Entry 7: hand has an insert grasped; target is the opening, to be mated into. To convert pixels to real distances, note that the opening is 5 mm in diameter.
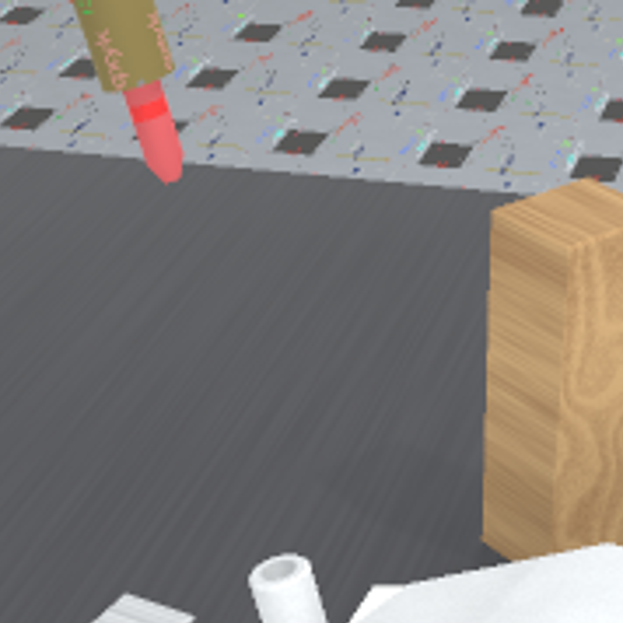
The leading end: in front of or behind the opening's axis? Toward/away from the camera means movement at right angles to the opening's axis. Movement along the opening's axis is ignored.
behind
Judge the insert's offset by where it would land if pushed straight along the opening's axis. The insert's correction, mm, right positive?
-2 mm
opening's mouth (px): (278, 570)
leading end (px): (172, 179)
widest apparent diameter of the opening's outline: 38 px
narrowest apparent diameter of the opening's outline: 18 px
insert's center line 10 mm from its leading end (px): (141, 88)
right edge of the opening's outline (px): (296, 564)
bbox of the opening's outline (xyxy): [260, 560, 296, 580]
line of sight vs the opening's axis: 62°
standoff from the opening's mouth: 4.9 cm
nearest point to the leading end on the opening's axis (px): (161, 196)
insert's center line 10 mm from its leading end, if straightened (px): (144, 88)
